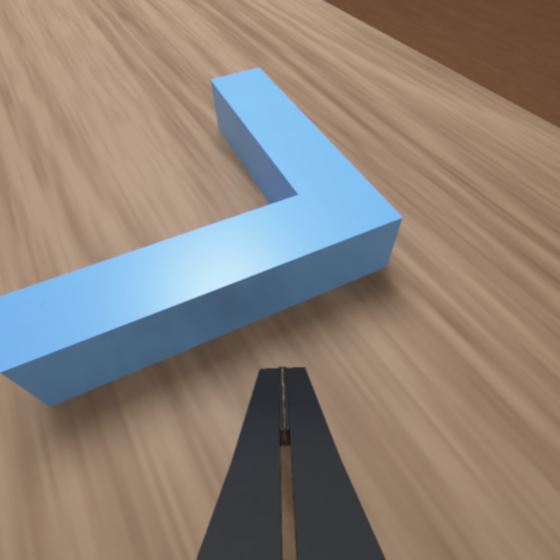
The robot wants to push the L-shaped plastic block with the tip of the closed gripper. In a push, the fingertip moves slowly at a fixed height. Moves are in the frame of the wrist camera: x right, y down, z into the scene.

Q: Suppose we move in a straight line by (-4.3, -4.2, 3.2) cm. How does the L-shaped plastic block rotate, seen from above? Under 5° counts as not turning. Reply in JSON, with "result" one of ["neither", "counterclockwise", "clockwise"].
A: {"result": "clockwise"}

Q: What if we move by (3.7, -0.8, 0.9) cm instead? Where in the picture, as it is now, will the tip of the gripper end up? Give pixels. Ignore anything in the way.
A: (384, 345)
